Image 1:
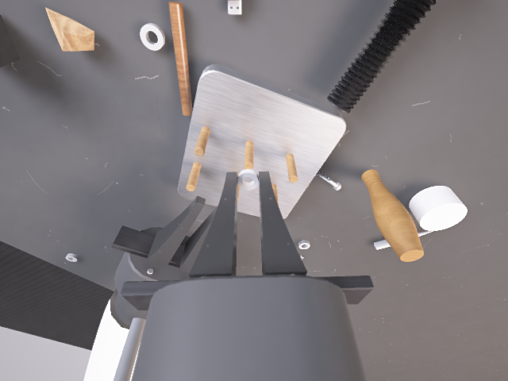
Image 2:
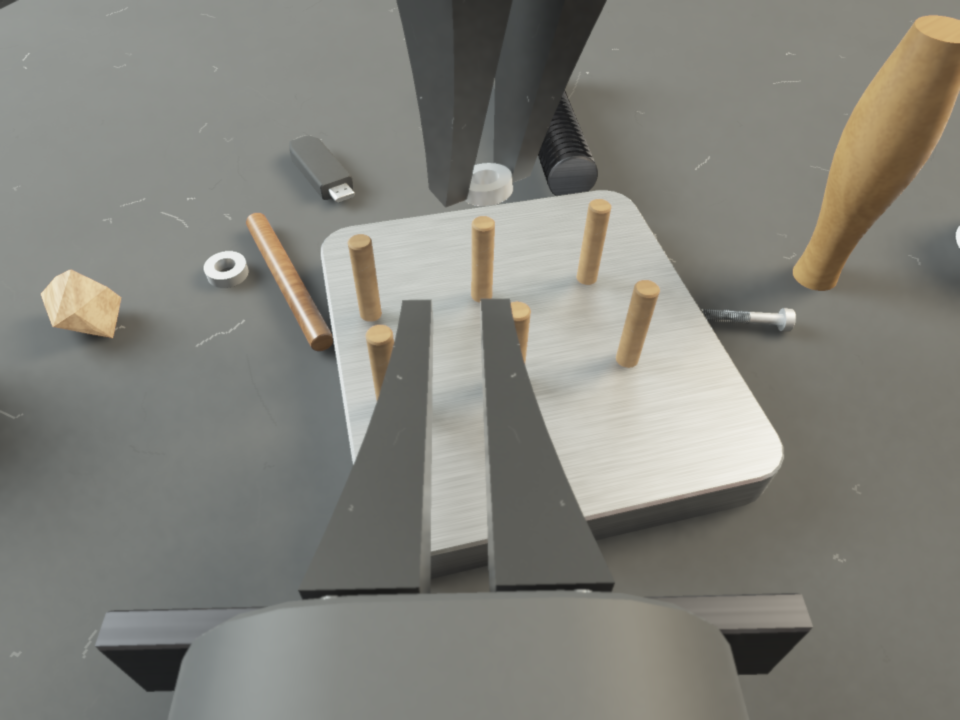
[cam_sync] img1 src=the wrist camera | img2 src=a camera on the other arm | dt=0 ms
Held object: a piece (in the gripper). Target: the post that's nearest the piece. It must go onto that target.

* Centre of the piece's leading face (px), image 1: (248, 177)
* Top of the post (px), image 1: (248, 166)
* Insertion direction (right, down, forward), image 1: [0.00, -0.69, 0.73]
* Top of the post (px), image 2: (483, 222)
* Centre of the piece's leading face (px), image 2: (486, 192)
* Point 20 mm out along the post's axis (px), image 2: (485, 162)
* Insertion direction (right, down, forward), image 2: [-0.02, 0.64, 0.77]
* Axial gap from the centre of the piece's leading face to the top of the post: 11.1 mm
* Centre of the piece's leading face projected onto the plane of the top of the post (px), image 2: (485, 224)
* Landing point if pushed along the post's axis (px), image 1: (248, 167)
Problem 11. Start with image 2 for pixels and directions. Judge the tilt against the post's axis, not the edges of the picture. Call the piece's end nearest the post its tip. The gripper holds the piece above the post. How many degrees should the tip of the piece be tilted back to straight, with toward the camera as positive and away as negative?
-5°
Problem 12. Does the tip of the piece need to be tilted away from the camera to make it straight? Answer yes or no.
yes
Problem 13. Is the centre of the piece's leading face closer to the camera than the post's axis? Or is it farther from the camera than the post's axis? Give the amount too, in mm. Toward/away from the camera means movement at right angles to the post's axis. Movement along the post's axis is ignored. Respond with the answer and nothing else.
Closer, 0.8 mm
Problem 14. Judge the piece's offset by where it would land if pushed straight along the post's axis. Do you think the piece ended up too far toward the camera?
Yes
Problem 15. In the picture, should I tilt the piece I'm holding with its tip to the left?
Yes
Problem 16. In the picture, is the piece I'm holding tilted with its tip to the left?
No
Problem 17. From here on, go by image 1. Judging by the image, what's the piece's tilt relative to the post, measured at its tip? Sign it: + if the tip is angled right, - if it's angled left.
3°
